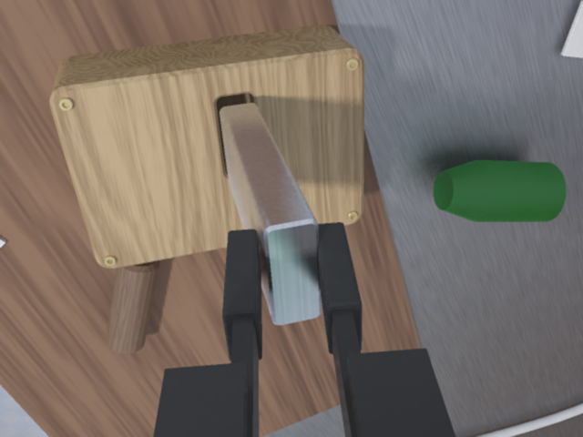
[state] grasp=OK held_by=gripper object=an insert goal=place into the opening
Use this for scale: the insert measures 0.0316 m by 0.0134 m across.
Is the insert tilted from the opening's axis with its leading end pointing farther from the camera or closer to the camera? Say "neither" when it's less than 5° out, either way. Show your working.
If it were straight, the insert would be seen about 26° from end-on
It's seen about 26° from end-on
Its rear end leans 26 - 26 = 0°
So: neither

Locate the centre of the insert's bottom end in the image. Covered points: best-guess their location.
[242, 145]

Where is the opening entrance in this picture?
[239, 137]

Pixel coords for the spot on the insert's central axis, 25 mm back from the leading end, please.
[255, 177]

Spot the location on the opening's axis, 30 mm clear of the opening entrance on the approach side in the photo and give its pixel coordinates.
[254, 174]

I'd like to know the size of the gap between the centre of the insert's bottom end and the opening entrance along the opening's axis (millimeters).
7.4

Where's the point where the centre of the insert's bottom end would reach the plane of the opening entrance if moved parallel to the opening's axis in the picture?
[239, 137]

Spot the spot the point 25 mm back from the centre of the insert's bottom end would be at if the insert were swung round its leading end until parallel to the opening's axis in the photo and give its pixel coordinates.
[255, 177]
